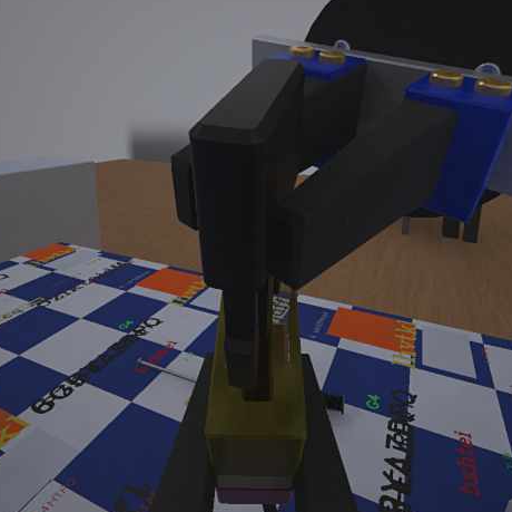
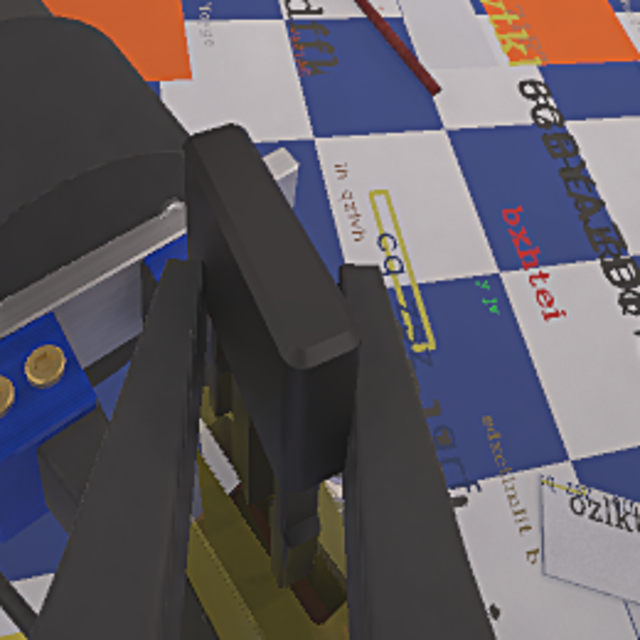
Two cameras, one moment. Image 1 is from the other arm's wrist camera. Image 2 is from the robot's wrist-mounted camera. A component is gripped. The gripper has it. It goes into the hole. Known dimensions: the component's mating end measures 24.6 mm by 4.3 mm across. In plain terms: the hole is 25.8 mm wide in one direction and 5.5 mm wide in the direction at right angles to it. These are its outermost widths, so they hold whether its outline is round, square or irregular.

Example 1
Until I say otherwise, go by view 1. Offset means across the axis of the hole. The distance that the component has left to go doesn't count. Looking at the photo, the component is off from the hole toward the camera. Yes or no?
Yes
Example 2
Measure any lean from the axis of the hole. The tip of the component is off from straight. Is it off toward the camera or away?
toward
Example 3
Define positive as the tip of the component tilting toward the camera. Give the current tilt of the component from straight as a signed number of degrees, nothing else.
5
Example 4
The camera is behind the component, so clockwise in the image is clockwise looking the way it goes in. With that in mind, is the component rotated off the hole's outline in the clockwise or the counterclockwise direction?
It's rotated off in the clockwise direction.
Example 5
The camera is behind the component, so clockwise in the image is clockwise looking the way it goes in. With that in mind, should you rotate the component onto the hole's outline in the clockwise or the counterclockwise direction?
Rotate it in the counterclockwise direction.
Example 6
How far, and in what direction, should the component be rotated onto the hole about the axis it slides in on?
13 degrees counterclockwise
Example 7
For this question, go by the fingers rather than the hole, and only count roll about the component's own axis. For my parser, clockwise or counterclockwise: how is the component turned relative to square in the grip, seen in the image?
counterclockwise
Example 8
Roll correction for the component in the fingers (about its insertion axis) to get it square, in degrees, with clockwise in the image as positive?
25°
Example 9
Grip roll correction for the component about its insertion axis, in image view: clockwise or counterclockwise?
clockwise
